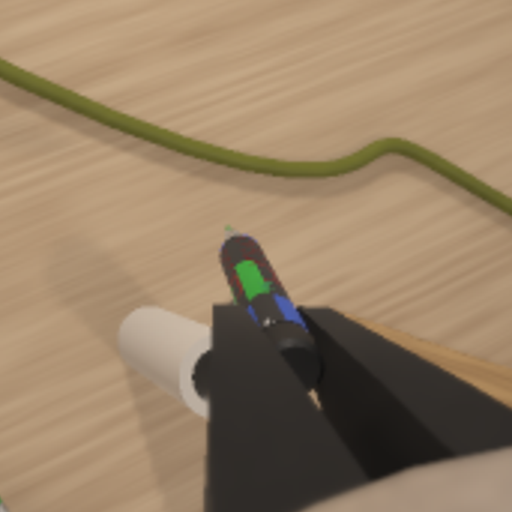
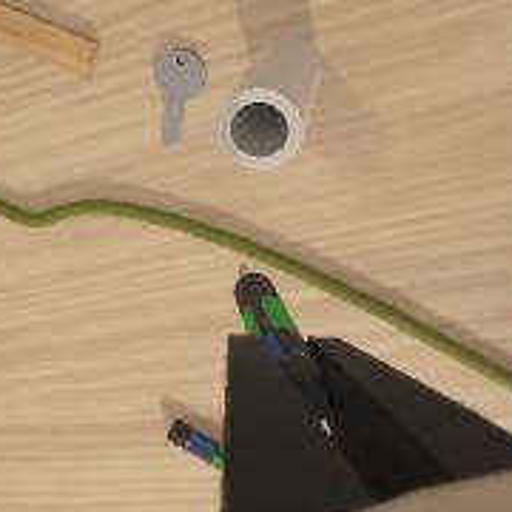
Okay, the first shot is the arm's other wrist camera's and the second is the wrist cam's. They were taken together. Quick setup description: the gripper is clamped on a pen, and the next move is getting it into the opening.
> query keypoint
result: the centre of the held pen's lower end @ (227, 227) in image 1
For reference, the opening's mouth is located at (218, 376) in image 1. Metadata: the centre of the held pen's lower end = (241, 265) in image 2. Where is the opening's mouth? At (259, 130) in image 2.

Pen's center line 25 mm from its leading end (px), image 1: (240, 254)
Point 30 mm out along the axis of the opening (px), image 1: (266, 401)
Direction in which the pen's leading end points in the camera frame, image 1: [0.01, -0.19, 0.98]
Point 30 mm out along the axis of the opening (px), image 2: (241, 171)
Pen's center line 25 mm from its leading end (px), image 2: (253, 291)
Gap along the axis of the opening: 3.1 mm
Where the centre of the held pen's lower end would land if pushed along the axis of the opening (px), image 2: (243, 260)
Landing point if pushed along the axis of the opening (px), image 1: (223, 227)

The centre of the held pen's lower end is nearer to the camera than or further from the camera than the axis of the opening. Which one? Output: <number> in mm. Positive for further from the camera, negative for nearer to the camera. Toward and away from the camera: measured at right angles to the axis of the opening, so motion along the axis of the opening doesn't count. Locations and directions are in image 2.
41.5

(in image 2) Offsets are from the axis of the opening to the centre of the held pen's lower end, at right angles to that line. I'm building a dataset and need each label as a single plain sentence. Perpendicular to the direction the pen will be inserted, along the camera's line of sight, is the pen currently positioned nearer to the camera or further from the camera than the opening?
It is positioned further from the camera.

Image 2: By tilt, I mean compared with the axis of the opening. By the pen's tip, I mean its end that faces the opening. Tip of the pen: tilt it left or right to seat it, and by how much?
Right by 11°

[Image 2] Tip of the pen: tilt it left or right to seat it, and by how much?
Right by 11°

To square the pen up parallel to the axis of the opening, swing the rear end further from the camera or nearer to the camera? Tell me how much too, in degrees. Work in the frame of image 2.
19 degrees further

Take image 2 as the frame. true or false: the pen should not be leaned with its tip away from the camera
true

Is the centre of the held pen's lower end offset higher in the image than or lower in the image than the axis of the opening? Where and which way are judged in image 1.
Higher

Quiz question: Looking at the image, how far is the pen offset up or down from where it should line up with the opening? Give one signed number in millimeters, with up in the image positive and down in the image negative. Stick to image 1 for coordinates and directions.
+41.2 mm

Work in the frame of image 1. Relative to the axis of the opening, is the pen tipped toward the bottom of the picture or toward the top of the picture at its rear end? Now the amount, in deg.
19 degrees down

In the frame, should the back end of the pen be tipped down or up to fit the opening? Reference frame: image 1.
up
